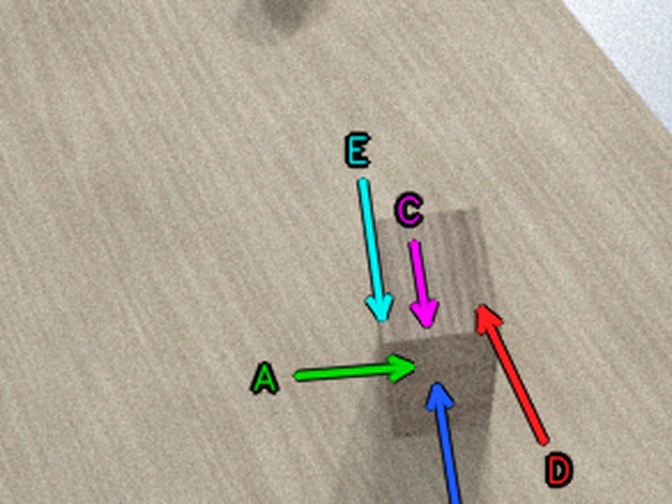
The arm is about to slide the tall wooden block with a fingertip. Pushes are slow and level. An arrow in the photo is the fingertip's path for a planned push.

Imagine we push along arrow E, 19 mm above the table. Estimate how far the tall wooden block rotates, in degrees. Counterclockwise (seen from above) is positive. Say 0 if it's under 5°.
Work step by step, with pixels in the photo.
The push goes from (362, 181) to (381, 317).
In the photo, it goes mostly down.
The center of mass is at (432, 331). Projected to the push's height, it's at (432, 349).
The push's line passes left of the center of mass.
Pushing down, left of the center of mass, turns it counterclockwise.
Answer: 26
